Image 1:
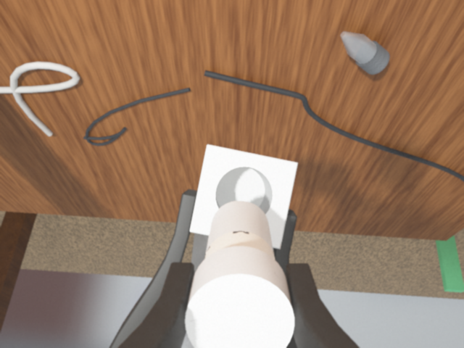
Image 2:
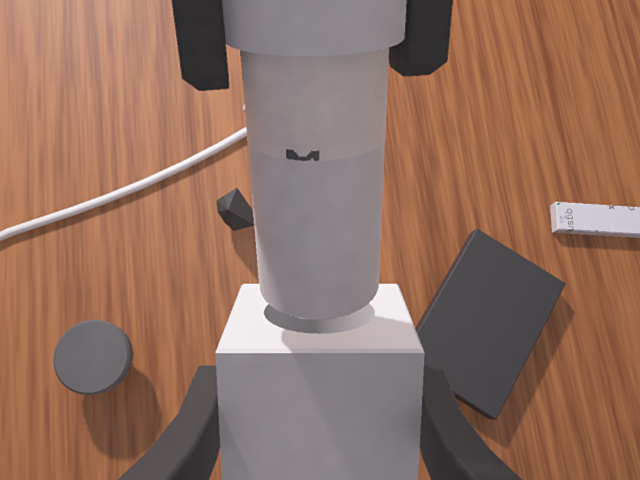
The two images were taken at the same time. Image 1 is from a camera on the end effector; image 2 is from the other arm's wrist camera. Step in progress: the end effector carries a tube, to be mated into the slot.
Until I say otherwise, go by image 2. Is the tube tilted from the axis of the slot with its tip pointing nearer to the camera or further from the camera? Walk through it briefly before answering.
If it were straight, the tube would be seen about 70° from end-on
It's seen about 56° from end-on
Its tail end leans 70 - 56 = 14° nearer to the camera, so its tip points further from the camera
So: Further
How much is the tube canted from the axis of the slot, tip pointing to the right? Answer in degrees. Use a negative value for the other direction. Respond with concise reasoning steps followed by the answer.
Tip at (319, 287)
30 mm back along its center line: (315, 119)
If it were straight, that would be at (319, 110)
The difference has a component of 3.2 px to the left
At about 6.48 px/mm, that's 3.2 / 6.48 = 0.5 mm
Its tail end leans asin(0.5 / 30) = 1° that way, so its tip points to the right
So: 1
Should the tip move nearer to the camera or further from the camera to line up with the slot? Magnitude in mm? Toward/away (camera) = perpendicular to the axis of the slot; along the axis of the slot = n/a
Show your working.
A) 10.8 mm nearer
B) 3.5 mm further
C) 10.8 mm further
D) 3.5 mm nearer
Tip at (319, 287), slot at (319, 310)
Gap along the axis ≈ 8.7 mm
Pushed straight in, it lands at (319, 333)
Its miss has a component of 23.0 px nearer to the camera
Scale that way ≈ 2.12 px/mm
Offset = 23.0 / 2.12 = 10.8 mm
So: C
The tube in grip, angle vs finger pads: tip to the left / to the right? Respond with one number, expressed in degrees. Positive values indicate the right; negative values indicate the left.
0
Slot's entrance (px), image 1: (244, 195)
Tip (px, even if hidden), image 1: (239, 227)
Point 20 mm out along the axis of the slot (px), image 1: (248, 200)
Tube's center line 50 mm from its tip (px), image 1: (239, 307)
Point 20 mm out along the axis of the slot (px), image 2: (319, 210)
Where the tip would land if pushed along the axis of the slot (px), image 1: (238, 223)
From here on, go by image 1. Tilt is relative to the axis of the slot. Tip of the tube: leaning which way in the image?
Right
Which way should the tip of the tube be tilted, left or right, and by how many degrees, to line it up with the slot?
Left, 4 degrees
